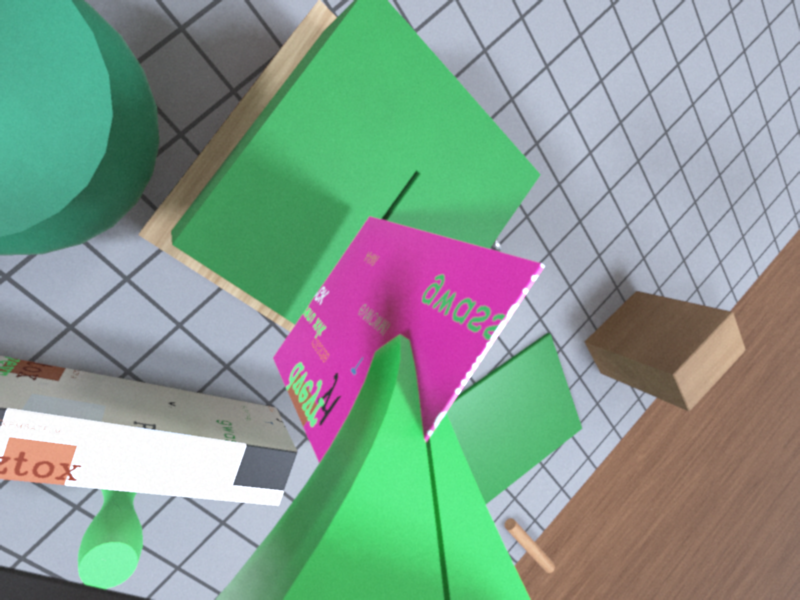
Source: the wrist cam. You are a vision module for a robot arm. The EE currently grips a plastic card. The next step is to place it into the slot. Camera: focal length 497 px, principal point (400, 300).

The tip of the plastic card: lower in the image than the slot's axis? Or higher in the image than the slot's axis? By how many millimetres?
21.4 mm lower
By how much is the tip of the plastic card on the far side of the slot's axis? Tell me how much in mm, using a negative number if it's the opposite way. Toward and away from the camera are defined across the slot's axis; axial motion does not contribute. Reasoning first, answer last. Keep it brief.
Tip at (322, 287), slot at (371, 236)
Gap along the axis ≈ 5.9 mm
Pushed straight in, it lands at (317, 284)
Its miss has a component of 33.0 px toward the camera
Scale that way ≈ 2.87 px/mm
Offset = 33.0 / 2.87 = 11.5 mm
Final answer: -11.5
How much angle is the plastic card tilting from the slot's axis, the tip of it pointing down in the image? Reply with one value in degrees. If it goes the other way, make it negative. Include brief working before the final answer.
Tip at (322, 287)
50 mm back along its center line: (375, 335)
If it were straight, that would be at (383, 326)
The difference has a component of 10.9 px down in the image
At about 4.41 px/mm, that's 10.9 / 4.41 = 2.5 mm
Its tail end leans asin(2.5 / 50) = 3° that way, so its tip points up in the image
Final answer: -3
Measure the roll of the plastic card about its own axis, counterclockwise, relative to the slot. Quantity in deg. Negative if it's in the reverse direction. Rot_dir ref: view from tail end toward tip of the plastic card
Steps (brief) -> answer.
Across its tip, its midline runs from (276, 354) to (367, 220)
Matched to the slot, that would run from (273, 352) to (370, 222)
So it's rolled about 3° counterclockwise
Final answer: +3
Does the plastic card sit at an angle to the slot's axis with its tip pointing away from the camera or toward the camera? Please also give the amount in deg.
1° away
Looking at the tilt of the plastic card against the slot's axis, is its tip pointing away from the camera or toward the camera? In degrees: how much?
1° away
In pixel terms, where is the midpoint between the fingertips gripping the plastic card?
(398, 347)
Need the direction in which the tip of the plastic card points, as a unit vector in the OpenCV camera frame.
[-0.38, -0.24, 0.89]
